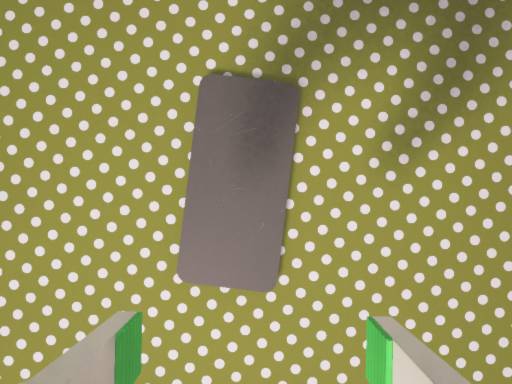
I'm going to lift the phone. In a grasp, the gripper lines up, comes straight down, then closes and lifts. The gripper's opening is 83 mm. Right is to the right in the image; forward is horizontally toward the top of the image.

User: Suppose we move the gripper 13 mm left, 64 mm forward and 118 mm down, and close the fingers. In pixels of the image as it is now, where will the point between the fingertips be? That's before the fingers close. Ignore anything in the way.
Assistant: (237, 183)

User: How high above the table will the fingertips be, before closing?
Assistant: 5 mm

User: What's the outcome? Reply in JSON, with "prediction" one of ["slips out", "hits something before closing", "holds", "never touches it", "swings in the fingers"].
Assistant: {"prediction": "holds"}
